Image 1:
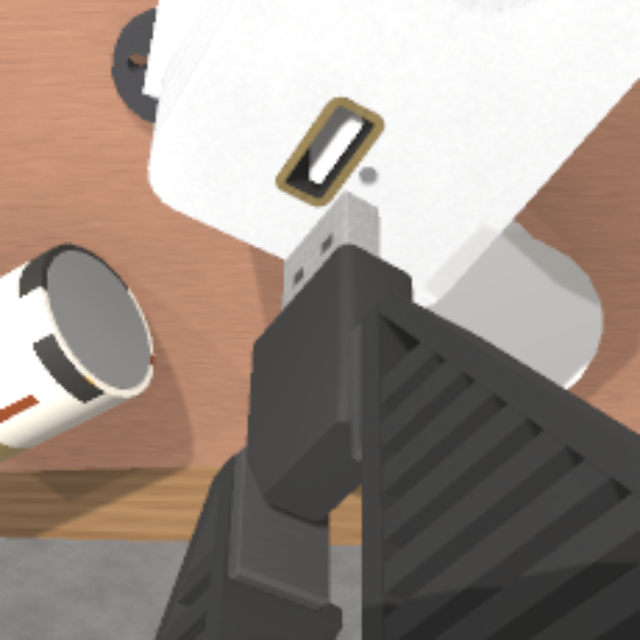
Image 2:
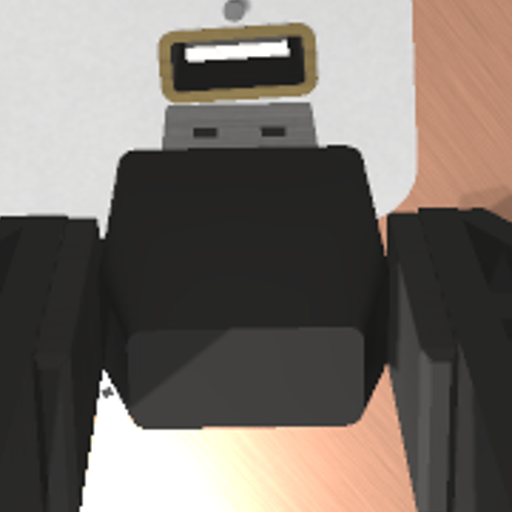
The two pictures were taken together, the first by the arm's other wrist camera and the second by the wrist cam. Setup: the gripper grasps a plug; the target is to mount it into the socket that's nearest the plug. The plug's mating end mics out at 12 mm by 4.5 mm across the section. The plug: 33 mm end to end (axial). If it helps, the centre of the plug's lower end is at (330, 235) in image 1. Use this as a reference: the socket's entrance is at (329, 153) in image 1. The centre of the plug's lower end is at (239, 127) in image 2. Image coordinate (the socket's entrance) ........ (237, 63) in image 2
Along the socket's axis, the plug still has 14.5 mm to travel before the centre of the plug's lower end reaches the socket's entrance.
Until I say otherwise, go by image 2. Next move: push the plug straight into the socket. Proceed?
No. Turn the plug 3° counterclockwise, as seen from its back end. Then slide it straight in.
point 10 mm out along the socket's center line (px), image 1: (329, 208)
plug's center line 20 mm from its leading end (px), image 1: (329, 367)
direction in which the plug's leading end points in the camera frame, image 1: [-0.01, -0.75, 0.66]
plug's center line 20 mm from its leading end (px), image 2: (242, 255)
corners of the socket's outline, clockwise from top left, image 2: (169, 43), (302, 34), (305, 84), (173, 92)
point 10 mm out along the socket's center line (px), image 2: (238, 107)
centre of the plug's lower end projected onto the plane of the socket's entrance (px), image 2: (238, 62)
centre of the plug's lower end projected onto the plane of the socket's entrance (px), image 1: (330, 154)
